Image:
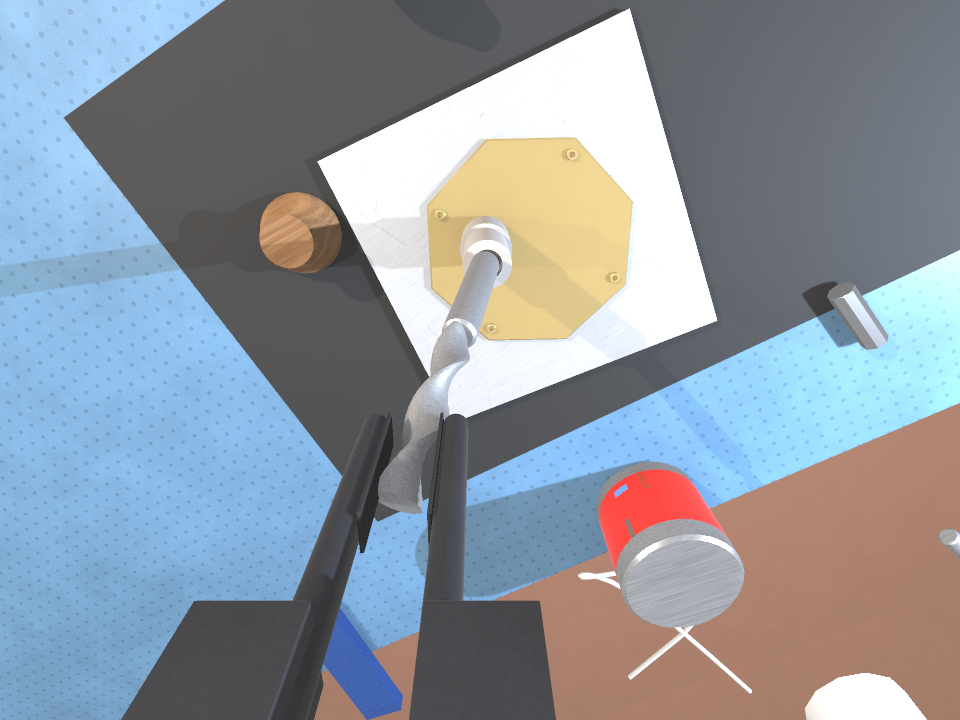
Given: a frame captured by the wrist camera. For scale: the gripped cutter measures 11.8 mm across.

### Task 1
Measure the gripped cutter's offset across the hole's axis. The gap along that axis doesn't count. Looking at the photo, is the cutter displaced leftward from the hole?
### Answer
Yes

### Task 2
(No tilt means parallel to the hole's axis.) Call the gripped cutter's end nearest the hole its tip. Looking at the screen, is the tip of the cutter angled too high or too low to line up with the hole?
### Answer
Too high

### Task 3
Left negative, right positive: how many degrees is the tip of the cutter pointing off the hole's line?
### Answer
10°

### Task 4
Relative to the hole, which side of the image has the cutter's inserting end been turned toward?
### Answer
Right

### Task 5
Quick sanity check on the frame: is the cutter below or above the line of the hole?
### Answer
Above

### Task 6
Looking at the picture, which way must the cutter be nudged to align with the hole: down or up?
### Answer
Down
